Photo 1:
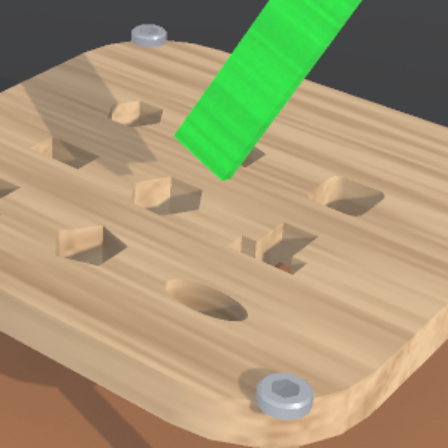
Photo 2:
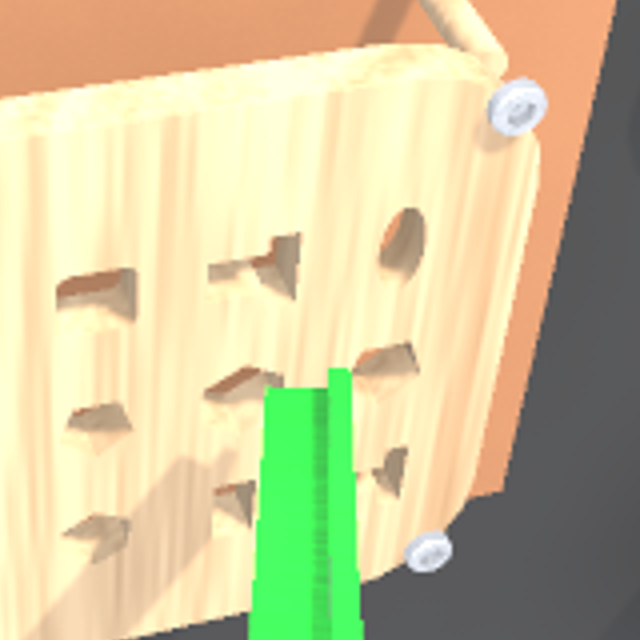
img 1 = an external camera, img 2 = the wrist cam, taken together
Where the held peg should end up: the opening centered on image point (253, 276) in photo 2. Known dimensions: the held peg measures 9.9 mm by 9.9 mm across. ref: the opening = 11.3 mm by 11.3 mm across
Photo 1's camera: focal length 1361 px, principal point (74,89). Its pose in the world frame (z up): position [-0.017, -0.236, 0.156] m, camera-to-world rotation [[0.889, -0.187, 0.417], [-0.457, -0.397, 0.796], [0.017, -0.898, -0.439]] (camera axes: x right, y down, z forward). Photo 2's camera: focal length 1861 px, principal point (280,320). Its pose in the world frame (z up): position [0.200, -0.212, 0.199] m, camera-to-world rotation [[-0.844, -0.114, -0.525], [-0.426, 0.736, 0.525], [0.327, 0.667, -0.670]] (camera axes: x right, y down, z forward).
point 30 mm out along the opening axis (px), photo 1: (298,58)
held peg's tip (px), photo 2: (307,406)
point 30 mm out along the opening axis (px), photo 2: (342,459)
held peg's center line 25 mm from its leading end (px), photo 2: (306,505)

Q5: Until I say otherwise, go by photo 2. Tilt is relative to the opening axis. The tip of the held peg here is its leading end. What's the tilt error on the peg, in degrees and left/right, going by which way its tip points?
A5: 11° right

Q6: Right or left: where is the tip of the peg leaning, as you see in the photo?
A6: right
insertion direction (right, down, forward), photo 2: [-0.33, -0.67, 0.67]
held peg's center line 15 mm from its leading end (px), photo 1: (271,75)

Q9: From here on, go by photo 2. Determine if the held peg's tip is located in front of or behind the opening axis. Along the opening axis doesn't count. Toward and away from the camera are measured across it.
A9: behind

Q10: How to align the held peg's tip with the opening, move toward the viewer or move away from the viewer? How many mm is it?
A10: 11.1 mm toward

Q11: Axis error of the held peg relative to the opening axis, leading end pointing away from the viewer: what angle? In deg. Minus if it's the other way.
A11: 29
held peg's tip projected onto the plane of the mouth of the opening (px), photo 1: (208,227)
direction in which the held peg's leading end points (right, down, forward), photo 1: [-0.52, 0.78, 0.35]

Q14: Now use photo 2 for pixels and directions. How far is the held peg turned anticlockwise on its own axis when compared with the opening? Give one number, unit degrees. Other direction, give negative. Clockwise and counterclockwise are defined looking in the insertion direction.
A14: 0
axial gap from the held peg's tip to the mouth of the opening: 12.2 mm
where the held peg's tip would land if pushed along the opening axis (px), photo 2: (273,336)
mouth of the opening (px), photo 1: (280,244)
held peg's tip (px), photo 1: (213,156)
